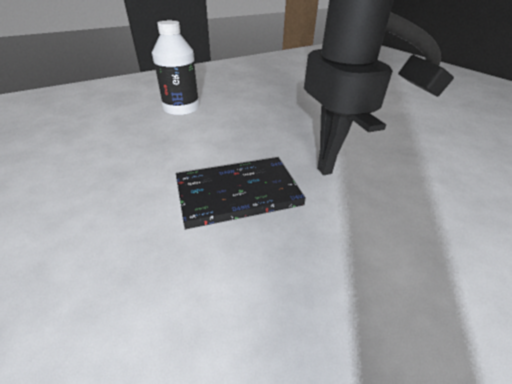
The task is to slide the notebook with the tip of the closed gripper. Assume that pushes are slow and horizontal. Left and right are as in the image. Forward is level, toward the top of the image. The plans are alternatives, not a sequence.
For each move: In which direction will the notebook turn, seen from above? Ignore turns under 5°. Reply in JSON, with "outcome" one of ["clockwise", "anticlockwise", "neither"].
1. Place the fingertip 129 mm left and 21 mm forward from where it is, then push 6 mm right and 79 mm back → {"outcome": "anticlockwise"}
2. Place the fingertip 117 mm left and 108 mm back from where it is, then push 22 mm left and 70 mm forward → {"outcome": "clockwise"}
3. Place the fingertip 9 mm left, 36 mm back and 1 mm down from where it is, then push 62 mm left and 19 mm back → {"outcome": "clockwise"}
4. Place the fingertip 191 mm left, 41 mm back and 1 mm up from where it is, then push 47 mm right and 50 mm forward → {"outcome": "clockwise"}
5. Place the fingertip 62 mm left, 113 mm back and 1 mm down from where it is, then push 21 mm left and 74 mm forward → {"outcome": "anticlockwise"}
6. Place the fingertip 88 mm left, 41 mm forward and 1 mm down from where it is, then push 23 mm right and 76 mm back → {"outcome": "clockwise"}
